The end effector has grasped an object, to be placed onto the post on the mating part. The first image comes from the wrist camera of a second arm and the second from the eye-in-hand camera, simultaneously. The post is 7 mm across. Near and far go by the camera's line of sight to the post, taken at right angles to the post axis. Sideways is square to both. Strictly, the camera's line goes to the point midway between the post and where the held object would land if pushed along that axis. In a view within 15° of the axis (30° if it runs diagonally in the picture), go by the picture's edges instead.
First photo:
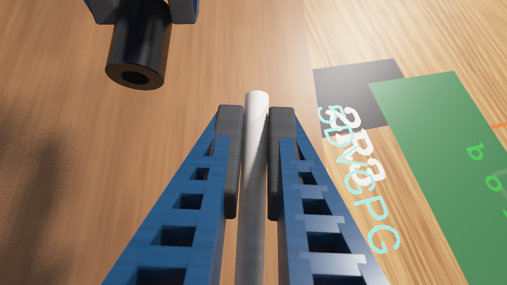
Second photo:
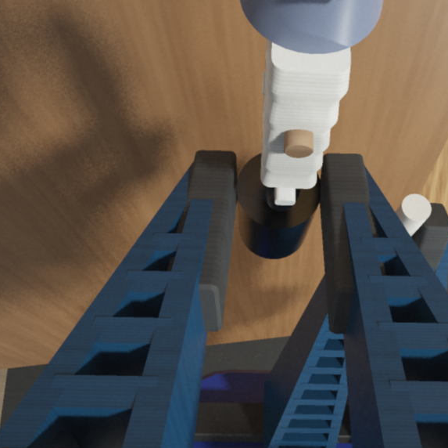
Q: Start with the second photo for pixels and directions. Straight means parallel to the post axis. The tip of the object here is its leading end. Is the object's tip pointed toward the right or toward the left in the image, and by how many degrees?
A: Toward the left, 2°

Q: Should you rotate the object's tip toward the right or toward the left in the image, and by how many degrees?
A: Toward the right, 2°

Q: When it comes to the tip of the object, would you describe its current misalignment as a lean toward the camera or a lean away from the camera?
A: Away

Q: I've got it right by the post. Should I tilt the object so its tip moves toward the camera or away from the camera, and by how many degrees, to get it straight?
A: Tip toward the camera, 4°

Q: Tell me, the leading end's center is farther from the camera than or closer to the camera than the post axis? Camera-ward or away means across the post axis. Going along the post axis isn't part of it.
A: closer
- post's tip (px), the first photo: [256, 96]
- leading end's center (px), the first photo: [135, 78]
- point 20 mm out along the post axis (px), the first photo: [259, 41]
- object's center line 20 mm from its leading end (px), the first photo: [145, 17]
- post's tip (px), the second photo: [416, 207]
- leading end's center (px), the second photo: [273, 226]
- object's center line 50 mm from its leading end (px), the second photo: [292, 105]
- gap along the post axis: 1 mm
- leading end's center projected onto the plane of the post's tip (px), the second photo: [273, 227]
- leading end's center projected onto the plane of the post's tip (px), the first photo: [134, 79]

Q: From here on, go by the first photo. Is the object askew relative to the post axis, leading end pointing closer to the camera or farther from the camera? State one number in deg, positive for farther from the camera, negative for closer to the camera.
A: 4

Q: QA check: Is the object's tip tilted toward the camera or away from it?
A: The tip is tilted 4° away from the camera.
